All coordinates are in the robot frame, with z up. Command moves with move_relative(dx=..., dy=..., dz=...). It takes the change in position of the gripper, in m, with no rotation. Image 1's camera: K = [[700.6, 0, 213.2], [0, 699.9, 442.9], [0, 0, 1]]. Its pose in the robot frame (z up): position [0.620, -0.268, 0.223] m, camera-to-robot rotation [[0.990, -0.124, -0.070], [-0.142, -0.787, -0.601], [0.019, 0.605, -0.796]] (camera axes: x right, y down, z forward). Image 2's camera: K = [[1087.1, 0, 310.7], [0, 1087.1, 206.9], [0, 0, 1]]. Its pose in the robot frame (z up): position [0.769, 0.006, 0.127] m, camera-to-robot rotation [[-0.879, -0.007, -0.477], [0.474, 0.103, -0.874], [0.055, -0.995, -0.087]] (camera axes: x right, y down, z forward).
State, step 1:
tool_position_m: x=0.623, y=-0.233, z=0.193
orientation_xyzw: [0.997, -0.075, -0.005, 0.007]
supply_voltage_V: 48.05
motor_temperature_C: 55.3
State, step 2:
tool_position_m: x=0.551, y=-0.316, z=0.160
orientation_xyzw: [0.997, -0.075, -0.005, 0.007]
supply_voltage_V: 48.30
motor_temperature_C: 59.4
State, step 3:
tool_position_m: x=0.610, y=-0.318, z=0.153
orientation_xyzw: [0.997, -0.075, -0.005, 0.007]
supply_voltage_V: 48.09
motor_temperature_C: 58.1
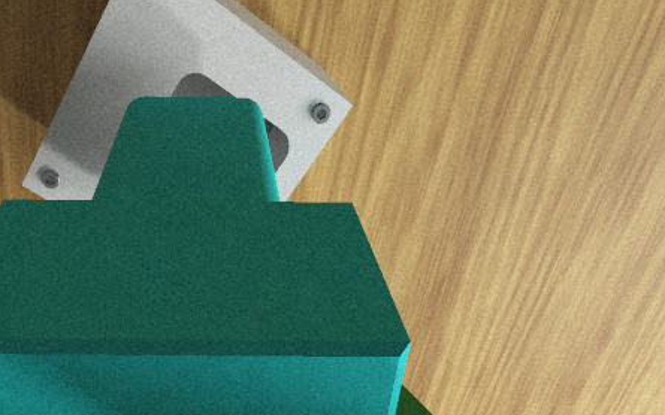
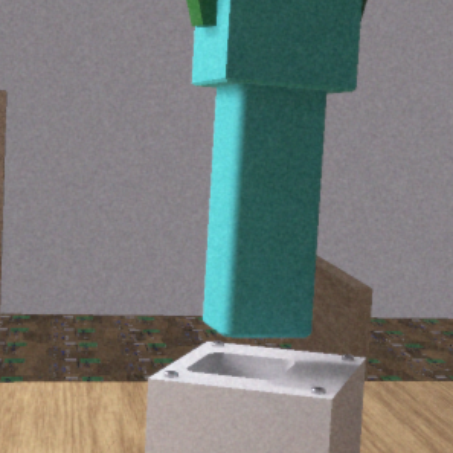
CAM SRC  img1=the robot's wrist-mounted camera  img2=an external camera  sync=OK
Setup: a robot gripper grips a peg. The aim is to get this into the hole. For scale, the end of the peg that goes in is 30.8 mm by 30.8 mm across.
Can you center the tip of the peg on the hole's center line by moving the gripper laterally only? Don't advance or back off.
move_relative(dx=0.003, dy=-0.002, dz=0.000)
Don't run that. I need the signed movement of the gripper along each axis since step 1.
x=-0.013, y=-0.085, z=-0.040
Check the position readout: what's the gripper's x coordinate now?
0.610
